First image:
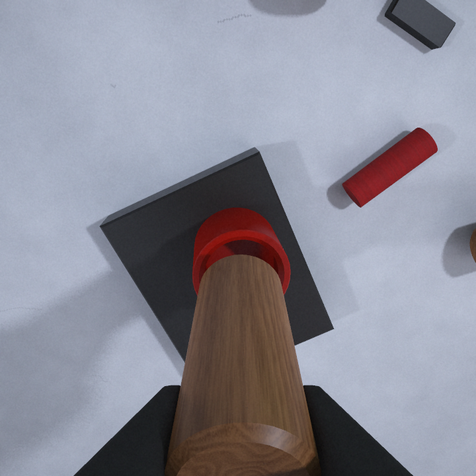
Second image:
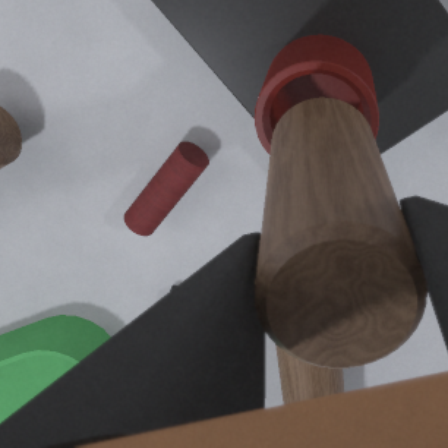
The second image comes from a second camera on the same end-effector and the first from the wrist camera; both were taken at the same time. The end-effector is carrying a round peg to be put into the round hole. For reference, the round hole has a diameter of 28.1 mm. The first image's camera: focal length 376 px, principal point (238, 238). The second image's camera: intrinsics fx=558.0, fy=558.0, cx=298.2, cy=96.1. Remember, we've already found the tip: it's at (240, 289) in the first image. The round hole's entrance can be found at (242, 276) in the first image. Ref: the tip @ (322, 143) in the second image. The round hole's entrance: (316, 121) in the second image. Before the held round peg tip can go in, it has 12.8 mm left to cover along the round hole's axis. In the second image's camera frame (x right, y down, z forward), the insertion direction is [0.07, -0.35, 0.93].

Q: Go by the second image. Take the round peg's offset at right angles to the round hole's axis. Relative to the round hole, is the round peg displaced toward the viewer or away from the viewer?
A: Away from the viewer

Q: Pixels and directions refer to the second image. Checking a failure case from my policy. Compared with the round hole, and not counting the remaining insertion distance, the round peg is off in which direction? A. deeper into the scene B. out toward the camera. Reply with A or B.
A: A

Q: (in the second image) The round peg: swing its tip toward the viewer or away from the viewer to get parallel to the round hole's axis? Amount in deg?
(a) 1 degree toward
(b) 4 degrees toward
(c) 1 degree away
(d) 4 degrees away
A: b

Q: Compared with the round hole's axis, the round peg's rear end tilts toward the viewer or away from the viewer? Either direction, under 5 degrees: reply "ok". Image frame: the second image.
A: ok

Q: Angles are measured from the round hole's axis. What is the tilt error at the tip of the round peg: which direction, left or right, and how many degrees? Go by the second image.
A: Left, 4°

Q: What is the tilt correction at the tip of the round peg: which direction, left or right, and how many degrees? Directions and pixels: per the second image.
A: Right, 4°

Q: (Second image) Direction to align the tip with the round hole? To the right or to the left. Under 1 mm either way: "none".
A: left

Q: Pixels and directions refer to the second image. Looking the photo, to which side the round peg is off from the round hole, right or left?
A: Right
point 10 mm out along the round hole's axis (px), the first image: (244, 289)
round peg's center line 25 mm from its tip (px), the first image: (241, 334)
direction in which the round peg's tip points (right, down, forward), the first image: [0.00, -0.38, 0.92]
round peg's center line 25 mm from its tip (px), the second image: (327, 184)
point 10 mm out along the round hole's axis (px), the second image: (315, 135)
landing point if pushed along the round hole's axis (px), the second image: (323, 125)
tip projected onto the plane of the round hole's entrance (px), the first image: (237, 272)

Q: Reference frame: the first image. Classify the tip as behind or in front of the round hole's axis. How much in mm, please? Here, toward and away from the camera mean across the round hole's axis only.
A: in front, 2.0 mm

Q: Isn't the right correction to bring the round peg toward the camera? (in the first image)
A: No

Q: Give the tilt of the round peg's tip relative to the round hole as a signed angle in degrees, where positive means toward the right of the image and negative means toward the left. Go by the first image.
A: +5°
